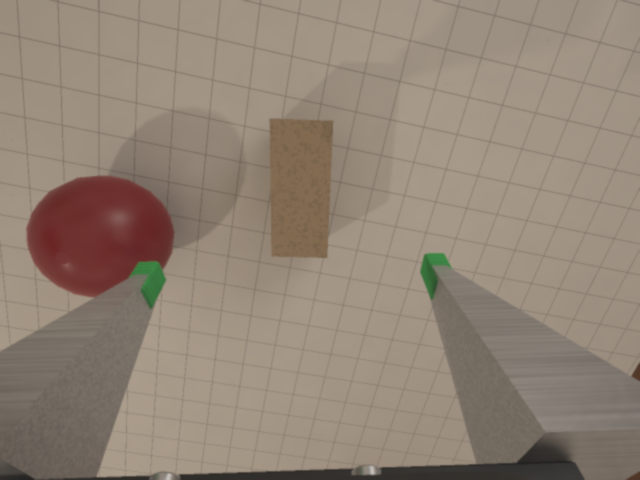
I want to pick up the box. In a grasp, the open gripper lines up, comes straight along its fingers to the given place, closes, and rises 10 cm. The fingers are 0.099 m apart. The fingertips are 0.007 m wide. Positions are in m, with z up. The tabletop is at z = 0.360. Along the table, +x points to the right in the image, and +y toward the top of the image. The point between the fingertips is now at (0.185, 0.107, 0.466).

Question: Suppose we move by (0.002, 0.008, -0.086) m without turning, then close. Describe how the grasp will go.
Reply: It's held firmly, and lifts cleanly.

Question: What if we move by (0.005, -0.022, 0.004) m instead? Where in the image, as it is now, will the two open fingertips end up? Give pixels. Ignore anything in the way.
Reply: (180, 326) and (431, 318)

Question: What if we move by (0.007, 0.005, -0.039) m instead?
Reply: (212, 230) and (412, 224)
